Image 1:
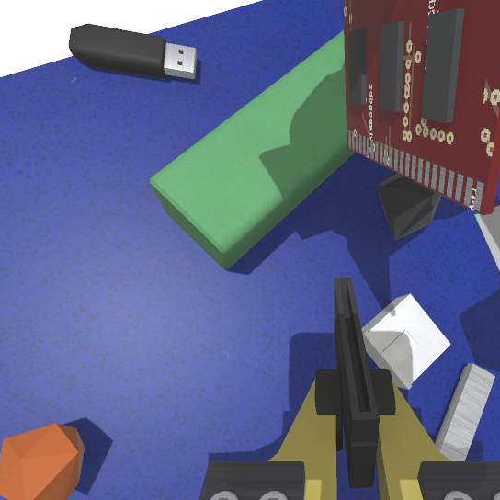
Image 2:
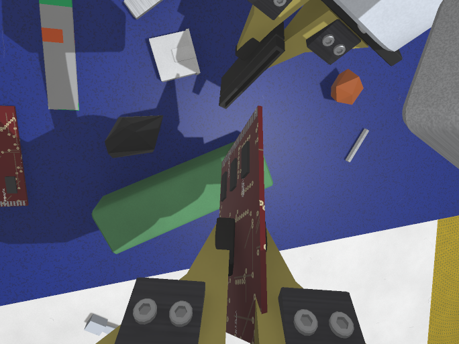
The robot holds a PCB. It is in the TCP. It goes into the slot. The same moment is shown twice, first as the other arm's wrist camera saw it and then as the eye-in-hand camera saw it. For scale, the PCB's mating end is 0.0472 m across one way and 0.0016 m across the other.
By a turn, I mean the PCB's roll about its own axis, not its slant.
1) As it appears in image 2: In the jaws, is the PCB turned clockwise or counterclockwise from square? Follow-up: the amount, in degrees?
Clockwise, 15°
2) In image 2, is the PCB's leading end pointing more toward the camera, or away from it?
Away
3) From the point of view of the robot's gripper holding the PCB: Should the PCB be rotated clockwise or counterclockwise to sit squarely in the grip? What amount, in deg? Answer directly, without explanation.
Counterclockwise, 15°
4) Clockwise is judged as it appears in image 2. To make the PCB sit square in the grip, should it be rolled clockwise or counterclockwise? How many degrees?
Counterclockwise, 15°
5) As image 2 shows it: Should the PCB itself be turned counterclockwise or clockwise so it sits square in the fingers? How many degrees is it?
Counterclockwise, 15°
